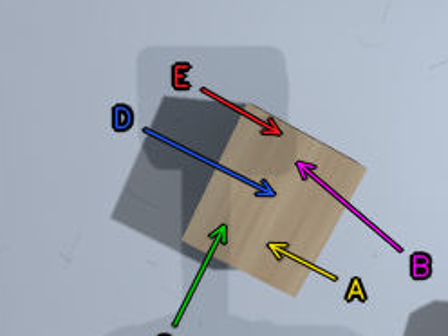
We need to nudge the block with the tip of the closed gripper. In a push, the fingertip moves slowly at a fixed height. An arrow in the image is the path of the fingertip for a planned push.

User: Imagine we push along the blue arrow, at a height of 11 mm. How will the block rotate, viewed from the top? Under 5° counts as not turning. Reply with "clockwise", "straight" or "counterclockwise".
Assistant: straight

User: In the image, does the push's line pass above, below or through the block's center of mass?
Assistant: Through it

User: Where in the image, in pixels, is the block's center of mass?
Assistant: (273, 197)

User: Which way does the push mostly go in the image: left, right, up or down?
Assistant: right

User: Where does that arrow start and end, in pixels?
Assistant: From (145, 129) to (273, 194)
